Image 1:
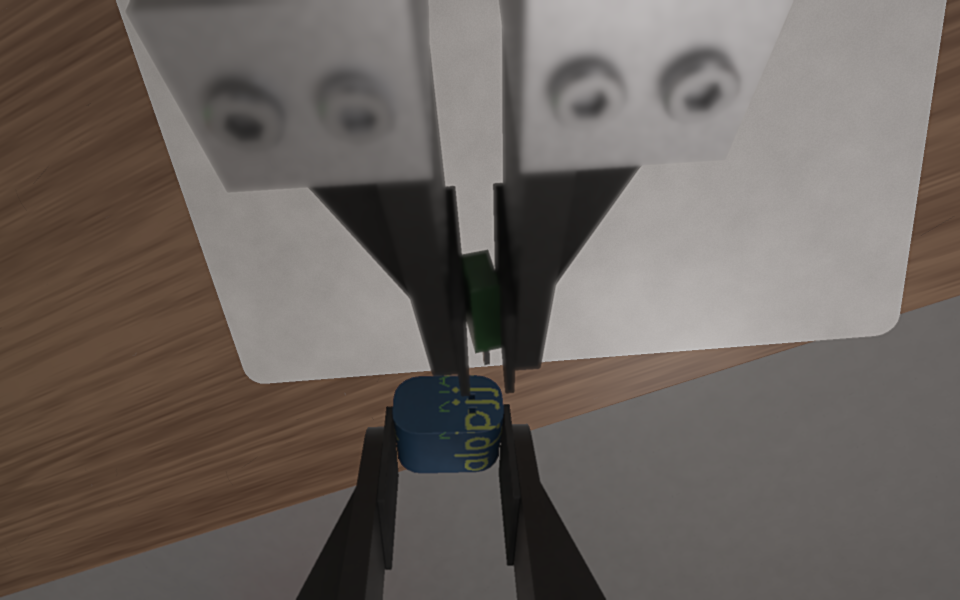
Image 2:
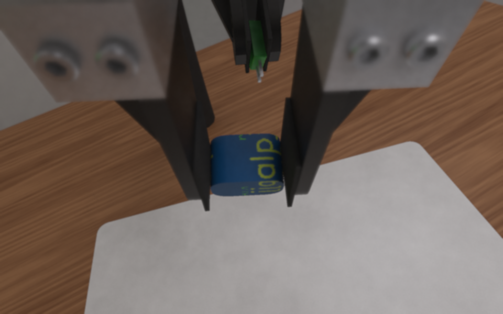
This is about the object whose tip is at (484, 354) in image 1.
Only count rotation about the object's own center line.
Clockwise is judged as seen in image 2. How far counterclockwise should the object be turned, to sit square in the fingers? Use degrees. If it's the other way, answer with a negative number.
9.7
